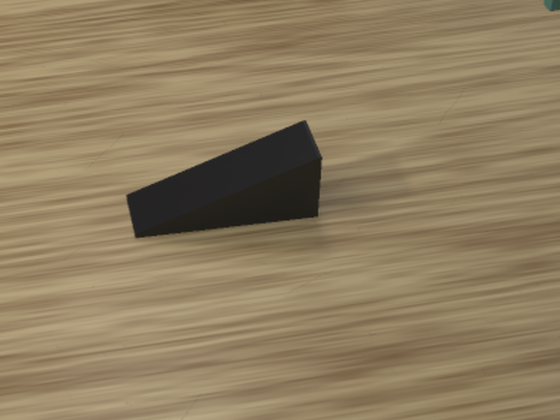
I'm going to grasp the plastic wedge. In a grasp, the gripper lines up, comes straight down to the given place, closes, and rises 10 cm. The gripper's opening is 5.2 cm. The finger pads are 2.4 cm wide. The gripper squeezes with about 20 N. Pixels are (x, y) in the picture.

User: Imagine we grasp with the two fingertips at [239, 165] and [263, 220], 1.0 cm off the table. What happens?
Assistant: It's held firmly, and lifts cleanly.
